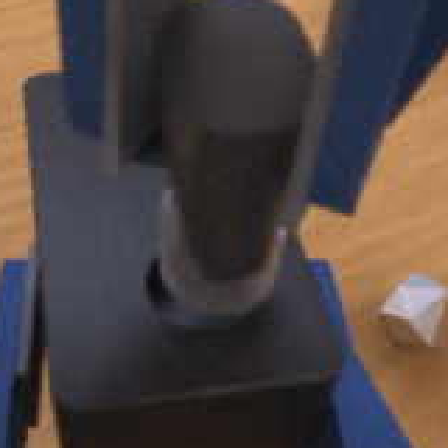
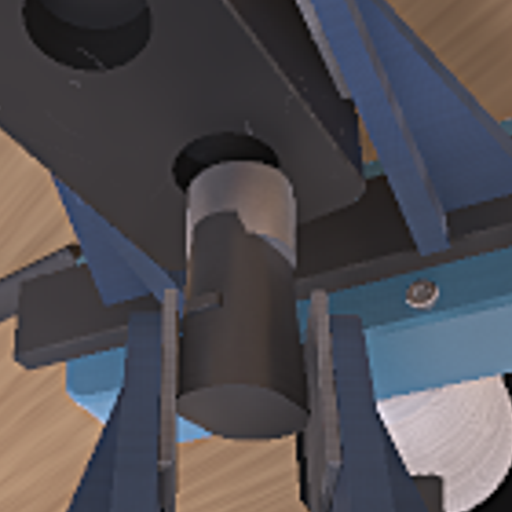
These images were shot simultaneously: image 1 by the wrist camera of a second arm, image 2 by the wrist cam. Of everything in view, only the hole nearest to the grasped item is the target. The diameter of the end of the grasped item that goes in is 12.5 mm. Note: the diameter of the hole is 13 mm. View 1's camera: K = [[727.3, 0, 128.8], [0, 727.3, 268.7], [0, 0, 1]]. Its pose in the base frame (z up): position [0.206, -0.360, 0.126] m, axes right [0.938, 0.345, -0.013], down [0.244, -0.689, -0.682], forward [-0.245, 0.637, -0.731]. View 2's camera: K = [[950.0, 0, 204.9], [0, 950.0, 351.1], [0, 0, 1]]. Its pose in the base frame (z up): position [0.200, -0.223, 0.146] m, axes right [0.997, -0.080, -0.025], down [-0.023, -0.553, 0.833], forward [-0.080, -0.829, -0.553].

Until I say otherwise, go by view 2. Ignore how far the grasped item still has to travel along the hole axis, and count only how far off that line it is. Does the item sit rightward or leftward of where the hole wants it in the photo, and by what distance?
Rightward, 1.6 mm
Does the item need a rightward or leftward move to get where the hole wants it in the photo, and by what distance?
Leftward, 1.6 mm
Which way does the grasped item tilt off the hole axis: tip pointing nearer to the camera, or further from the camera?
Nearer
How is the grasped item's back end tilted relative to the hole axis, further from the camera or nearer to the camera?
Further
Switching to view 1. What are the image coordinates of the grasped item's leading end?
x=218, y=268
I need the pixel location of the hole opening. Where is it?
x=202, y=283
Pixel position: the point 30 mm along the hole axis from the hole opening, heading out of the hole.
x=228, y=48
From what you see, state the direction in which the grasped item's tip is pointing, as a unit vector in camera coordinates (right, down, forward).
[0.05, 0.57, 0.82]
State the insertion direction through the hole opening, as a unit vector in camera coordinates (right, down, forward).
[0.01, 0.65, 0.76]
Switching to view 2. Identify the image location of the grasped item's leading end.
x=240, y=191
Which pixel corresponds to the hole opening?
x=226, y=171
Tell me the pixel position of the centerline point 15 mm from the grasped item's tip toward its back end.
x=242, y=302
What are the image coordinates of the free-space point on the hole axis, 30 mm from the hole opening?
x=229, y=388
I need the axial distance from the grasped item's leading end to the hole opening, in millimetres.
3.2
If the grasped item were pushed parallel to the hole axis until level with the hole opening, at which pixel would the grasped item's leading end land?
x=239, y=171
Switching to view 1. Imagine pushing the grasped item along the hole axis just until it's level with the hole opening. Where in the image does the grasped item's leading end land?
x=215, y=287
